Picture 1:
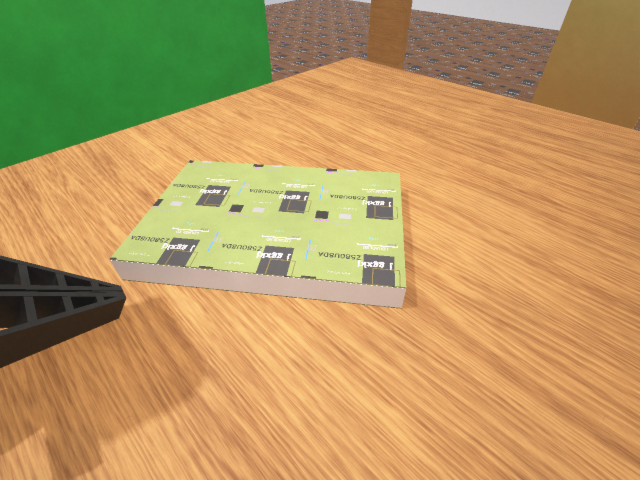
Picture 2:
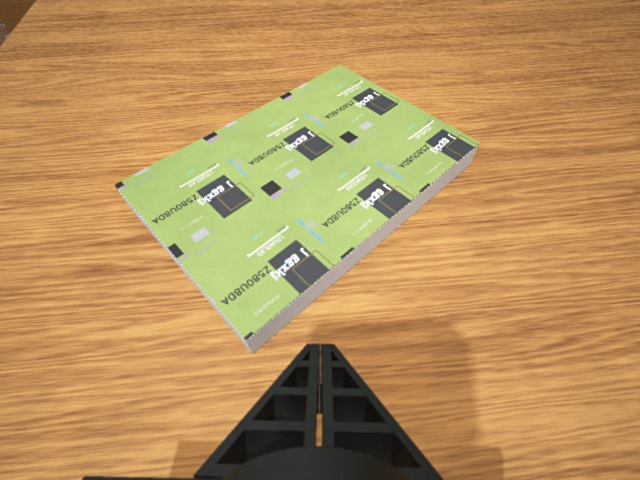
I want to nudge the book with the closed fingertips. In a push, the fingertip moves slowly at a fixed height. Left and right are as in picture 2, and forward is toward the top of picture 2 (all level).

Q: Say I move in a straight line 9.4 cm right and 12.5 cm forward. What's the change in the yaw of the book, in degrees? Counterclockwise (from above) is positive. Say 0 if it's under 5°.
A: 0

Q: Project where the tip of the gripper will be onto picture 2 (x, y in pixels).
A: [468, 157]

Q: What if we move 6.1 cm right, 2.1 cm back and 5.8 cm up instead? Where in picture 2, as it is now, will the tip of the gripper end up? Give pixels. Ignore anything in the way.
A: [554, 376]

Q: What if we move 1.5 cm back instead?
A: [320, 394]
